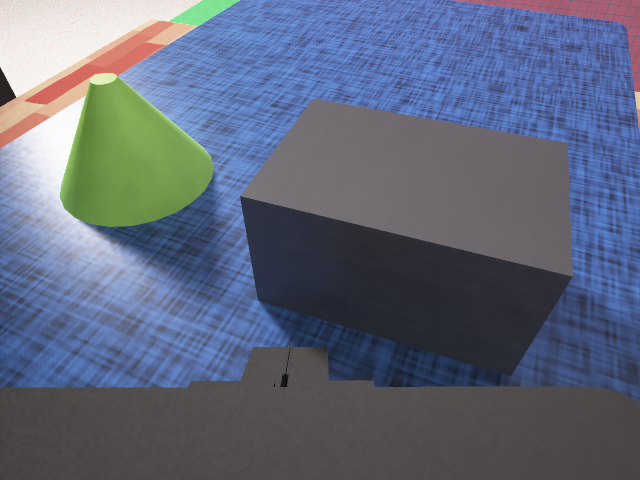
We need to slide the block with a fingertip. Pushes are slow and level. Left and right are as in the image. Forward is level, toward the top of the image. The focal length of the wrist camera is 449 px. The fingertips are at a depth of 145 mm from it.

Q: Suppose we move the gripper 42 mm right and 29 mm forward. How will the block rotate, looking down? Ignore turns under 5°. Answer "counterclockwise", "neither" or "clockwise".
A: counterclockwise
